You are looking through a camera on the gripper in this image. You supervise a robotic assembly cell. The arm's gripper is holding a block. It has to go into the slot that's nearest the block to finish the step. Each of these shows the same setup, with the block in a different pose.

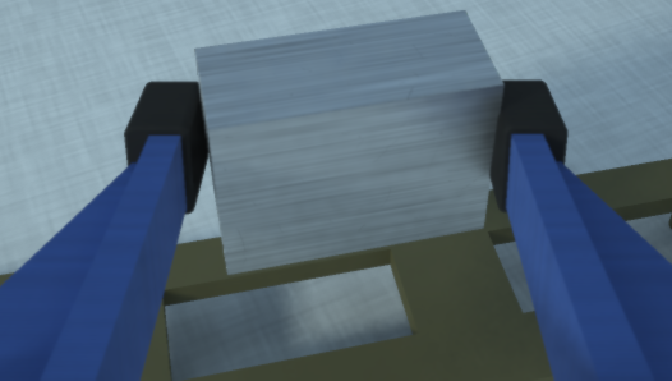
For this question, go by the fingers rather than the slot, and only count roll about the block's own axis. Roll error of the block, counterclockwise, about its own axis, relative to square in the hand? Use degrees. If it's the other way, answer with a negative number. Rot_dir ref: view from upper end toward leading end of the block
12.6

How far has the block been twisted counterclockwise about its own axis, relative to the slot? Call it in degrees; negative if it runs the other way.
-0.1

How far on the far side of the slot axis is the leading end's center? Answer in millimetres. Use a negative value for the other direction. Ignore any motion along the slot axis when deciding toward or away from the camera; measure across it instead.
2.0

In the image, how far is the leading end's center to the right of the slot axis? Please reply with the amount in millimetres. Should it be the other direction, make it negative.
11.1
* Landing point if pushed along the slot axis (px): (346, 300)
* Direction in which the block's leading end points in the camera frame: [0.00, 0.75, 0.66]

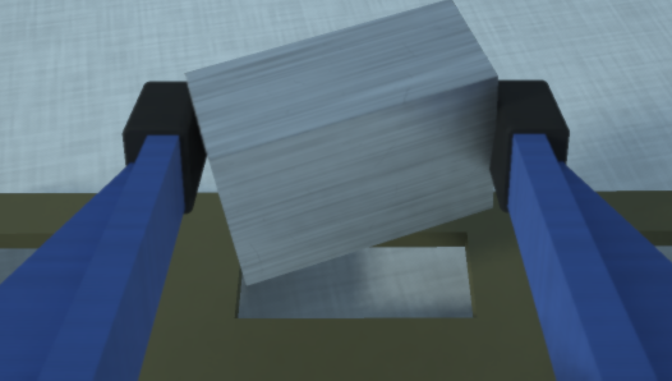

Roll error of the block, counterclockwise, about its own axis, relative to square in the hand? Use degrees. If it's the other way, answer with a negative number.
17.3

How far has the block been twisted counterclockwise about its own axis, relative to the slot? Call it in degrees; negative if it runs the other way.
17.2

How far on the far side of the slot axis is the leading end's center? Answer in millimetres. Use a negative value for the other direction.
-4.1

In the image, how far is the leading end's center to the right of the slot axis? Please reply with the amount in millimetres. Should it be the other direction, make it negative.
-0.1
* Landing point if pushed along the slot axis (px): (354, 291)
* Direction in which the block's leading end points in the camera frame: [0.08, 0.69, 0.72]

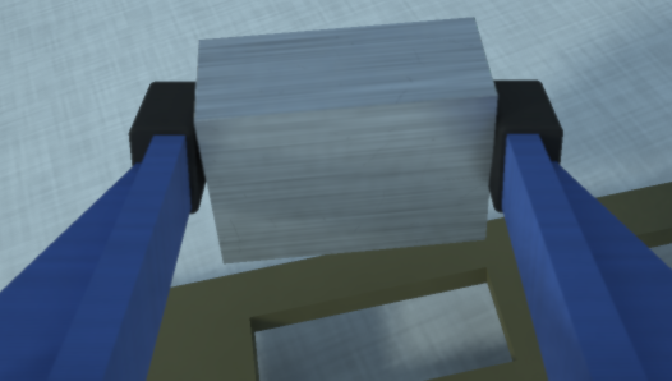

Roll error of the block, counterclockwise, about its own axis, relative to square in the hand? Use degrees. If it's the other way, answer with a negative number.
4.4

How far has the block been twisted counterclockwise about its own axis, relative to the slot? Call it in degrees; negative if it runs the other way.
-4.4

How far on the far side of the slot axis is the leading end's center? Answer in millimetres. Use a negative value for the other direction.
11.0

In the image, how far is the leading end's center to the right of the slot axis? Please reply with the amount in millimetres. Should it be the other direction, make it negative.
-0.4
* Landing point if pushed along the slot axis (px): (366, 288)
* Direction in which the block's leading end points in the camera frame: [0.04, 0.75, 0.66]

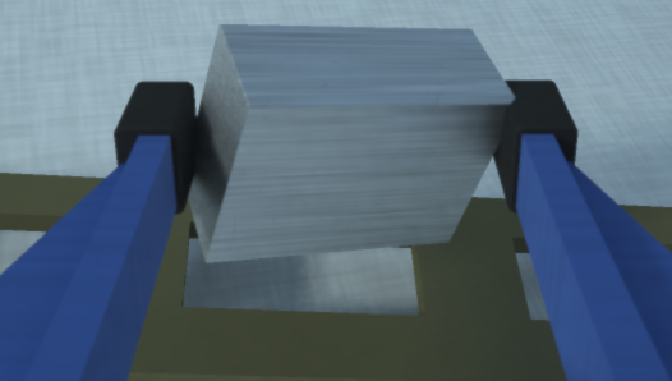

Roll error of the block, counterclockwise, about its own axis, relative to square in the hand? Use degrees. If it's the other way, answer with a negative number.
18.6

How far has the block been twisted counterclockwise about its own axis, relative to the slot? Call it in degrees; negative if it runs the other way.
15.7

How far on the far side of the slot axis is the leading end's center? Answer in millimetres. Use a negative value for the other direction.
-7.0
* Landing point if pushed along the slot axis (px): (303, 297)
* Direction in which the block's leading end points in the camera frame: [-0.27, 0.75, 0.60]

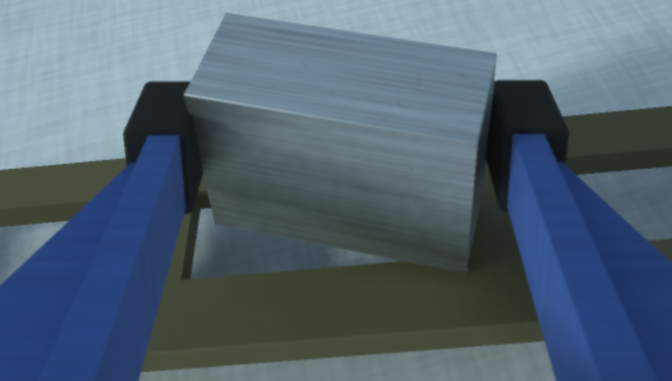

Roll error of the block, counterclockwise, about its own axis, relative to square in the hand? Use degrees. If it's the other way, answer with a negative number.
-14.8

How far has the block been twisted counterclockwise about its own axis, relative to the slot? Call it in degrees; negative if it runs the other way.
-15.2

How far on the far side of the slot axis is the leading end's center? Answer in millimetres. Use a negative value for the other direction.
-1.3

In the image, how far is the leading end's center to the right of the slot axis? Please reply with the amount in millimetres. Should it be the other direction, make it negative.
7.0
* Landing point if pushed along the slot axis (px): (353, 219)
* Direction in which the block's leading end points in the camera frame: [0.04, 0.69, 0.72]

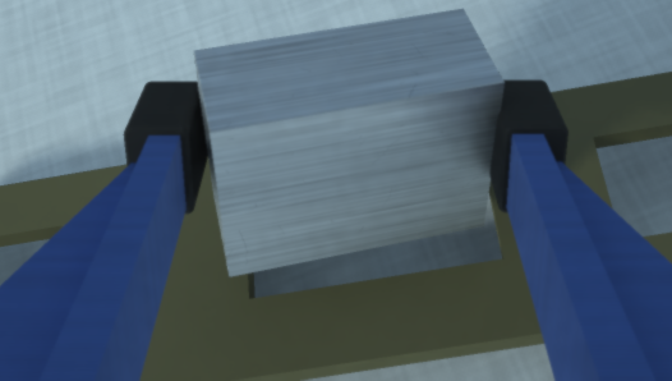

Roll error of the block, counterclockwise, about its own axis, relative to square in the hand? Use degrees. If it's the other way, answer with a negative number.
13.7

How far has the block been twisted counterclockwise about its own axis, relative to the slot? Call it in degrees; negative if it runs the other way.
9.1

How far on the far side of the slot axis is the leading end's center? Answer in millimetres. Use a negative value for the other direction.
0.0

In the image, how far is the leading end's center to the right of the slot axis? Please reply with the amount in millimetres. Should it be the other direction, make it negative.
-2.7
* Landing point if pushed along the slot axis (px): (354, 231)
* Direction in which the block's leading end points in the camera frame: [0.00, 0.75, 0.66]

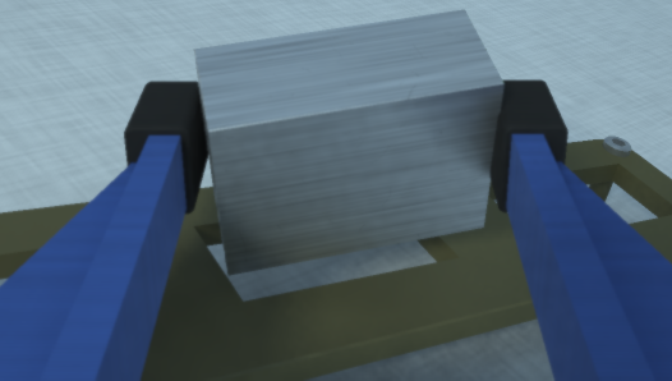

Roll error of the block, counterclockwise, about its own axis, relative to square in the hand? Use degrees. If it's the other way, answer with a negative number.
13.0

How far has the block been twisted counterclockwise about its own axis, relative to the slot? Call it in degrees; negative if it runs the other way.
-16.5

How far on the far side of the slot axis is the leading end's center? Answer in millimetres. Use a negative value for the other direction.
-3.9

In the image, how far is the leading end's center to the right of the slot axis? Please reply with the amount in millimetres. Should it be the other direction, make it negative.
1.1
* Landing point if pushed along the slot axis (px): (333, 256)
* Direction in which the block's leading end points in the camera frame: [0.00, 0.75, 0.66]

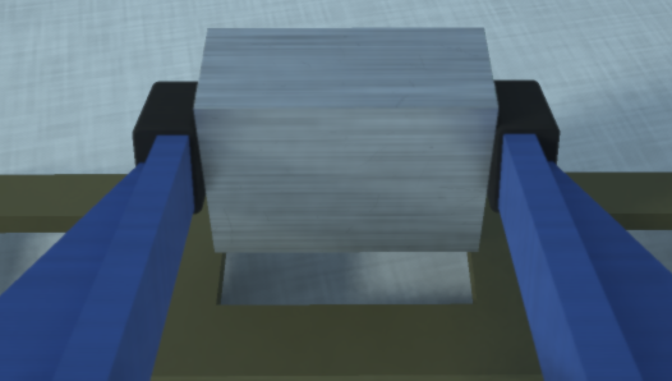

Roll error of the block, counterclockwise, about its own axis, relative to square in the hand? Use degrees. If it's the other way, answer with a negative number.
0.0

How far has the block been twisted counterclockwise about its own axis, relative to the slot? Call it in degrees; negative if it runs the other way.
0.0

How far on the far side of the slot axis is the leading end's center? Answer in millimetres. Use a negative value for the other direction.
0.0

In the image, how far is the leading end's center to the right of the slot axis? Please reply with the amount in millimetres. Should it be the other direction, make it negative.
0.0
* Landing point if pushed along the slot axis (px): (346, 257)
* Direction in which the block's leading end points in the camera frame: [0.00, 0.75, 0.66]
